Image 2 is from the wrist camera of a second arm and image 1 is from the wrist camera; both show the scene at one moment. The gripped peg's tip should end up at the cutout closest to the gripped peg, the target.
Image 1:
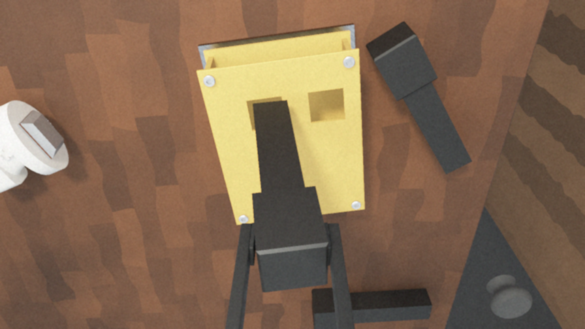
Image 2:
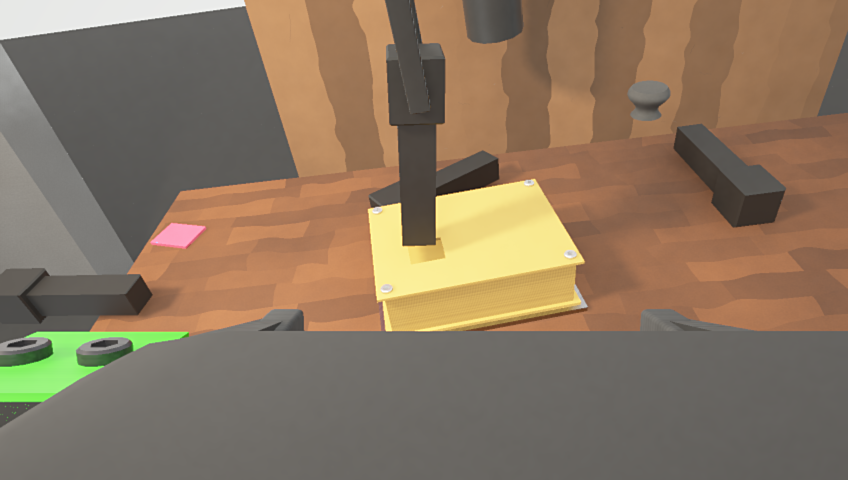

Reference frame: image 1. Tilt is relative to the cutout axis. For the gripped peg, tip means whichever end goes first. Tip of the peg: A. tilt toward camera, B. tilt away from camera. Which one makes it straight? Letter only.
B

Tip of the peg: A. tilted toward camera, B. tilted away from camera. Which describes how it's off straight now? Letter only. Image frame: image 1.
A

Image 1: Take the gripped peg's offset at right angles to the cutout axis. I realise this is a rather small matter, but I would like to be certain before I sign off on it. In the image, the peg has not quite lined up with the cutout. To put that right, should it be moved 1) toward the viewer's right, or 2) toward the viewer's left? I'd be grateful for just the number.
2

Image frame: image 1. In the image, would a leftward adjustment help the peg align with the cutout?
Yes

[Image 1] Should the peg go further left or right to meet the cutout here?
left

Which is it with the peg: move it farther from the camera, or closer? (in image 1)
Move it farther from the camera, 3.3 mm.

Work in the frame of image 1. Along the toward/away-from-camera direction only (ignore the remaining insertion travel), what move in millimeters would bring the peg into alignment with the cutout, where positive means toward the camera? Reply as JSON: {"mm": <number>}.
{"mm": -3.3}

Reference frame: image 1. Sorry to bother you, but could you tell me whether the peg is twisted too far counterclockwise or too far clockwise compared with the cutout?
Clockwise

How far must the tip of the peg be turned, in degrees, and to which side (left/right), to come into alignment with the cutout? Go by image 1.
4.5 degrees, right
